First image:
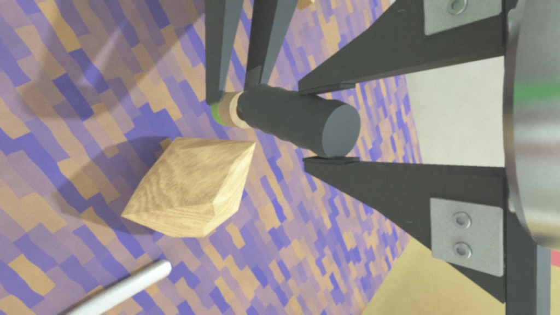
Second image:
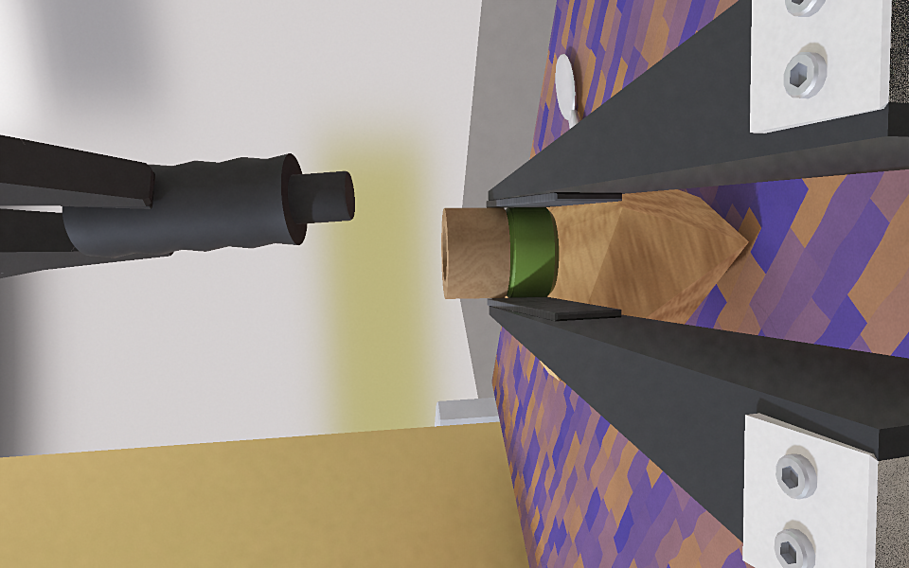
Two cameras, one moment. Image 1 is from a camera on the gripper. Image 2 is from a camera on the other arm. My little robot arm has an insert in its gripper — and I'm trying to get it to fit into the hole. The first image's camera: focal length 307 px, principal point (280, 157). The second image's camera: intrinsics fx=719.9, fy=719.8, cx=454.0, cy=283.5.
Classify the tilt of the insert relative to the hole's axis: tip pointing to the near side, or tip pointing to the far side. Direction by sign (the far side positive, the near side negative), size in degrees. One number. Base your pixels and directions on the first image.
0

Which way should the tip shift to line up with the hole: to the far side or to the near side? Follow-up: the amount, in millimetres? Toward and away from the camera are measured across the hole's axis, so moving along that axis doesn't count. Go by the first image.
Far side, 14.2 mm

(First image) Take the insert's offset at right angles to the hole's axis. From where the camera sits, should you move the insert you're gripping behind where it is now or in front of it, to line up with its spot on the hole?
Behind
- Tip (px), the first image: (246, 102)
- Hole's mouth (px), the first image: (245, 110)
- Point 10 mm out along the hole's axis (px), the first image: (254, 110)
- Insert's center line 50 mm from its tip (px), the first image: (308, 122)
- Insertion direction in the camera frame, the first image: [-0.62, -0.15, 0.77]
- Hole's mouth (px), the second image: (444, 253)
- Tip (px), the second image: (350, 195)
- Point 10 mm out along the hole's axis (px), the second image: (405, 254)
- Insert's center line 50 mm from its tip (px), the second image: (157, 209)
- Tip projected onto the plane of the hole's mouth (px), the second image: (443, 195)
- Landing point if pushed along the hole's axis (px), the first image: (225, 101)

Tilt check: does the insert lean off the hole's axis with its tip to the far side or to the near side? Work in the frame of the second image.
Near side
